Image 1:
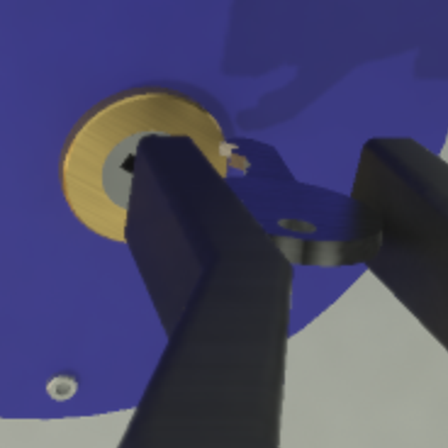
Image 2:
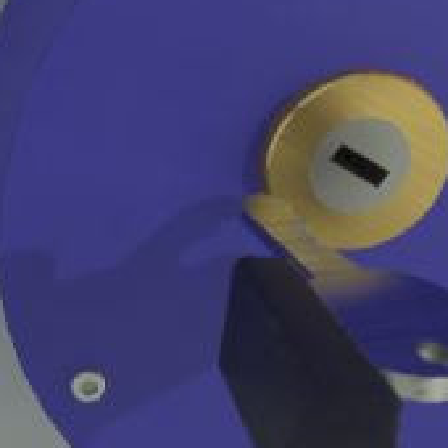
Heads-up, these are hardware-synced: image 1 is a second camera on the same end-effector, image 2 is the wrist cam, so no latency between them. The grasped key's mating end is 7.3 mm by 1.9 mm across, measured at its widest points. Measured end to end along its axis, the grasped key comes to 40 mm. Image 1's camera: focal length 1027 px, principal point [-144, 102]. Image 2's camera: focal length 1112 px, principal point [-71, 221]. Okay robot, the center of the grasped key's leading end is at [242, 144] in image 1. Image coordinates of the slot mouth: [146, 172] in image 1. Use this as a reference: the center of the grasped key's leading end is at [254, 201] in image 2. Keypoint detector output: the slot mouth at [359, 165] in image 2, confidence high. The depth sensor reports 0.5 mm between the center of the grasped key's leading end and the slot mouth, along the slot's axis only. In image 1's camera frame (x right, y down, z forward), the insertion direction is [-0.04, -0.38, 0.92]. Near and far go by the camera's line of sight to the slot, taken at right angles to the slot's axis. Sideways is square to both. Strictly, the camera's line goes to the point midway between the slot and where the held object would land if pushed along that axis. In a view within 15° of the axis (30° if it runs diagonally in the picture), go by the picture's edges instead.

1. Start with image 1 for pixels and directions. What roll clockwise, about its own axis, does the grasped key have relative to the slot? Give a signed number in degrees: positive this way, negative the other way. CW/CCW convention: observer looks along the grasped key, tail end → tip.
-28
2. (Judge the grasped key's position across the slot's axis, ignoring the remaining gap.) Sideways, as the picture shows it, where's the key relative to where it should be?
Too far right
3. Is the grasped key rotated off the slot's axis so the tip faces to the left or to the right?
Right
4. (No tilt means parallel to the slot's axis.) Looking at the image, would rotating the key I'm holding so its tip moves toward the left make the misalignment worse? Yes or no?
No
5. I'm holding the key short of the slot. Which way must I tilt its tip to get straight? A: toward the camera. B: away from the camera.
A
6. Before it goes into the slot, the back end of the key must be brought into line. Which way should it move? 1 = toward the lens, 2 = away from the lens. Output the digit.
2
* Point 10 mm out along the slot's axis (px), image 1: [168, 204]
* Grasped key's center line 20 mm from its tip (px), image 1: [268, 190]
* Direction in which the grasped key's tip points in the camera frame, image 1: [0.19, -0.25, 0.95]
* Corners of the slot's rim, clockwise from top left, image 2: [341, 143], [390, 171], [377, 188], [329, 160]
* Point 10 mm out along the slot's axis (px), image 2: [392, 193]
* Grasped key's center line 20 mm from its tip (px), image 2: [343, 282]
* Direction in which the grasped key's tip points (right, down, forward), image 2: [-0.27, -0.49, 0.83]
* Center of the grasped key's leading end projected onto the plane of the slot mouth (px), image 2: [253, 199]
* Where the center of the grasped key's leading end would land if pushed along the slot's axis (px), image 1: [241, 142]
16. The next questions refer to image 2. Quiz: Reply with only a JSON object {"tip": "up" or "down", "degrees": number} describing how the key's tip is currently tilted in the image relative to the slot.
{"tip": "up", "degrees": 7}
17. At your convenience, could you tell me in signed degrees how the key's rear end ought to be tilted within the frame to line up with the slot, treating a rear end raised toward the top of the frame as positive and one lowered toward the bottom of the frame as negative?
+7°
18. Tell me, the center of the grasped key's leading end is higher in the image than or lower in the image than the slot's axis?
Lower
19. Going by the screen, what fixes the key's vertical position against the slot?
Bring it higher
